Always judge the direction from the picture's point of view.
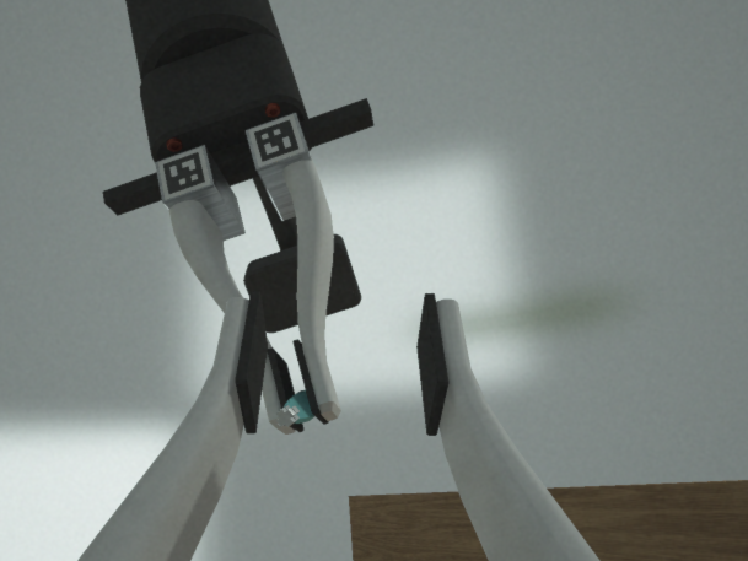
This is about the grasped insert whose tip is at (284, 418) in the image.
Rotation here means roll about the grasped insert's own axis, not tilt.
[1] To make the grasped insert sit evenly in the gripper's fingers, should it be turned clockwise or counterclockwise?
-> Clockwise
